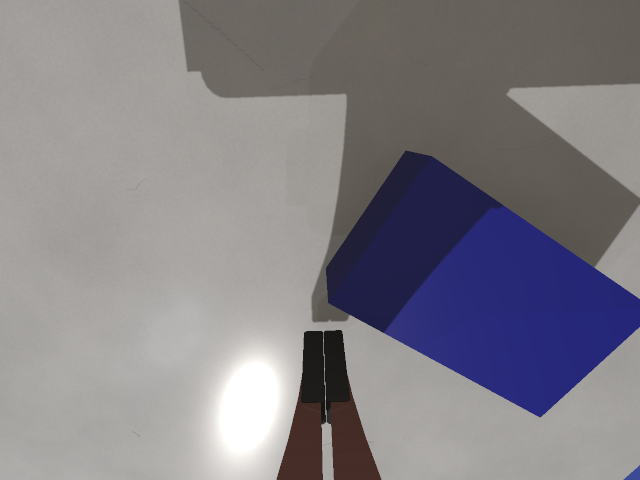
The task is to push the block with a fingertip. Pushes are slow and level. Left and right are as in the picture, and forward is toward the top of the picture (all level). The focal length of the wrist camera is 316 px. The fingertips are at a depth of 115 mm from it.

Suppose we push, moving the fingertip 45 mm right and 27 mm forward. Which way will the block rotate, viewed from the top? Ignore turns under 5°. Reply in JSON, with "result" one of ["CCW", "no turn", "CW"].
{"result": "CW"}
